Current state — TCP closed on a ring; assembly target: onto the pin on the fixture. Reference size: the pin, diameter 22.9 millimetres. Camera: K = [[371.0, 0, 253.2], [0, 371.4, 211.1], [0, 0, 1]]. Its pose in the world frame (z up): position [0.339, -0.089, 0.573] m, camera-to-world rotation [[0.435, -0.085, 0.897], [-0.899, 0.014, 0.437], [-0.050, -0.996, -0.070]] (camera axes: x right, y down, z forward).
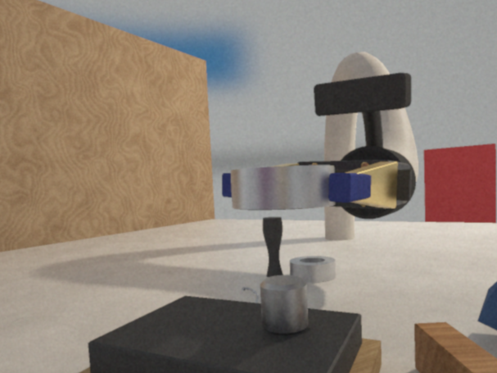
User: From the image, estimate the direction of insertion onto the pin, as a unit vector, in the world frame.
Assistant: [0.00, 0.00, -1.00]
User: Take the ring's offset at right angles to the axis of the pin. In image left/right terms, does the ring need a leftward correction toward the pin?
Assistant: Yes
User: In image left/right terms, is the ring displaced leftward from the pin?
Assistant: No
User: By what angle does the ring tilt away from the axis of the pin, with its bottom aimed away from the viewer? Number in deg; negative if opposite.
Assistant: 0
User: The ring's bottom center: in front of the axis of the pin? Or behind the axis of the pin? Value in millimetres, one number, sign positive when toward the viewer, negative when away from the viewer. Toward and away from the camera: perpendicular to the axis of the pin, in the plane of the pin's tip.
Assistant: 0
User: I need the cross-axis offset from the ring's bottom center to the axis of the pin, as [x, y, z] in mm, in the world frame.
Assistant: [-0.9, 1.5, 0.0]
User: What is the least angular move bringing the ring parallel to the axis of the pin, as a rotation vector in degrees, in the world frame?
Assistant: [-1, 0, 0]
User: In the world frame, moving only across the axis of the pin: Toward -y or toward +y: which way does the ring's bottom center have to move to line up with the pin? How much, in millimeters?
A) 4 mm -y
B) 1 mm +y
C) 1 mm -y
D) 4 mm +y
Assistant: B
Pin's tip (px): (282, 279)
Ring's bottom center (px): (283, 206)
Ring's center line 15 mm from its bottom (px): (282, 175)
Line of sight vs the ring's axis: 86°
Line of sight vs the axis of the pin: 75°
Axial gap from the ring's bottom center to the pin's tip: 36 mm
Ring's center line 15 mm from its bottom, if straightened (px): (281, 175)
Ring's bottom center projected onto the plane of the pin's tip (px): (286, 279)
